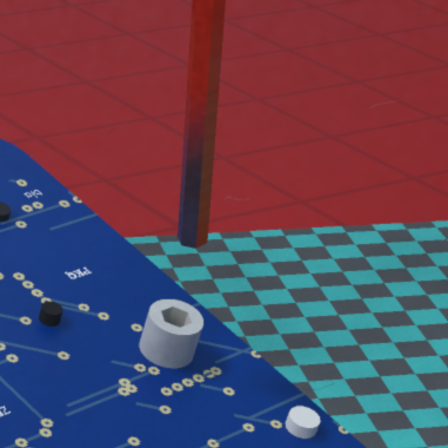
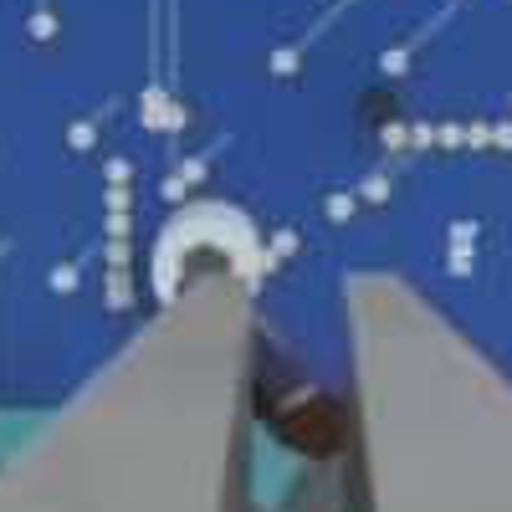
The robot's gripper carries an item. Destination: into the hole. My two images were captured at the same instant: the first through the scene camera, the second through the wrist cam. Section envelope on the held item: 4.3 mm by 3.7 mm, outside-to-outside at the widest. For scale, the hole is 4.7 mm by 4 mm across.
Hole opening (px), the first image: (176, 316)
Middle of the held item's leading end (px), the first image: (192, 241)
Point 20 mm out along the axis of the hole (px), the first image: (211, 201)
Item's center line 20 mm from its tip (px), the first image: (201, 112)
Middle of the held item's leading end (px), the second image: (200, 296)
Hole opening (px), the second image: (205, 270)
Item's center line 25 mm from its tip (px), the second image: (244, 347)
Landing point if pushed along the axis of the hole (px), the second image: (206, 250)
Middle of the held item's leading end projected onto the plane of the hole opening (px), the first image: (168, 319)

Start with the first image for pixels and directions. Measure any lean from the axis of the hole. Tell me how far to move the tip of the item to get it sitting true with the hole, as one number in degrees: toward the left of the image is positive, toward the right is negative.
11°

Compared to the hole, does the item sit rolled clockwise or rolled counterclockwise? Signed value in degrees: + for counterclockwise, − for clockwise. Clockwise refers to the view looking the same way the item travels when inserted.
0

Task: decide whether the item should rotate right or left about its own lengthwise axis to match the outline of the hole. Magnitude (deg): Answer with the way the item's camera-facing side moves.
0°

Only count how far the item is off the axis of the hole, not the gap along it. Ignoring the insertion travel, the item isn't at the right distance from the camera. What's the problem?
It's too close to the camera.

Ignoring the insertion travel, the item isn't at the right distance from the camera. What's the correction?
Move it farther from the camera.
